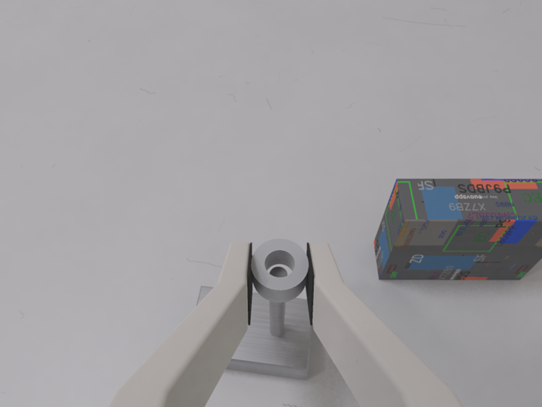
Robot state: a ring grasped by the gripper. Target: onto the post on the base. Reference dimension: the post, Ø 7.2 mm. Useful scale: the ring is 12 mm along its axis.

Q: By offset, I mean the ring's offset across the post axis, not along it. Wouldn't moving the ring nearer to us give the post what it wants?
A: No
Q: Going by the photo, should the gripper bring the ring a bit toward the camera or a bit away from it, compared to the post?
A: A bit away from the camera, 1.1 mm.
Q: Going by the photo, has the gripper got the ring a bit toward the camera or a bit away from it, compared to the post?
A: A bit toward the camera, 1.1 mm.
